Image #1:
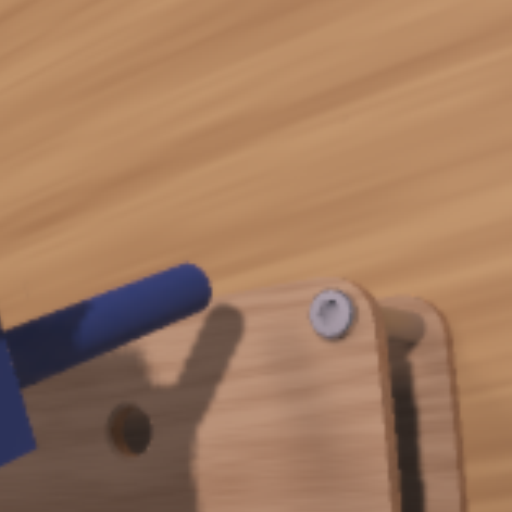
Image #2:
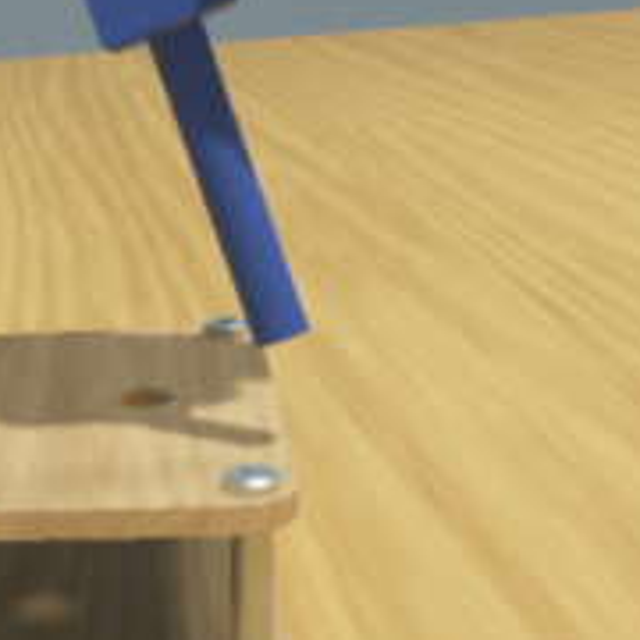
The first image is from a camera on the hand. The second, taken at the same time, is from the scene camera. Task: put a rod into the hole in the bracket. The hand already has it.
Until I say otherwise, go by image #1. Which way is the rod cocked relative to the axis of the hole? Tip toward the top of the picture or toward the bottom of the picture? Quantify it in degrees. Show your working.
Tip at (190, 288)
30 mm back along its center line: (31, 352)
If it were straight, that would be at (39, 264)
The difference has a component of 87.1 px toward the bottom of the picture
At about 8.95 px/mm, that's 87.1 / 8.95 = 9.7 mm
Its rear end leans asin(9.7 / 30) = 19° that way, so its tip points toward the top of the picture
Answer: up, 19°
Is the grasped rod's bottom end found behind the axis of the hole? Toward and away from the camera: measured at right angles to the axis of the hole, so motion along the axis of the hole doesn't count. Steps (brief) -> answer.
Image #1: tip at (190, 288), hole at (128, 431)
Image #2: tip at (282, 337), hole at (142, 397)
Let g be the gap along the axis, d the offset away from image #1's camera, and s the offset downward in image #1
s ≈ -21.0 mm
In image #1 it looks -8.9 mm out along the axis: 0.6 g + 0.79 d + 0.08 s = -8.9
In image #2 it looks 6.6 mm out along the axis: 0.95 g + 0.3 d + 0.05 s = 6.6
Solving: g = 14.4 mm, d = -20.1 mm
Answer: no
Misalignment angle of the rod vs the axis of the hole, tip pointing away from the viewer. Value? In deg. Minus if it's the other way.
-4
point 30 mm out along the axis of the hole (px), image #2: (135, 184)
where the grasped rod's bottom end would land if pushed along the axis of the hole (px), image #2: (282, 447)
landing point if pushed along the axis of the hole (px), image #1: (245, 297)
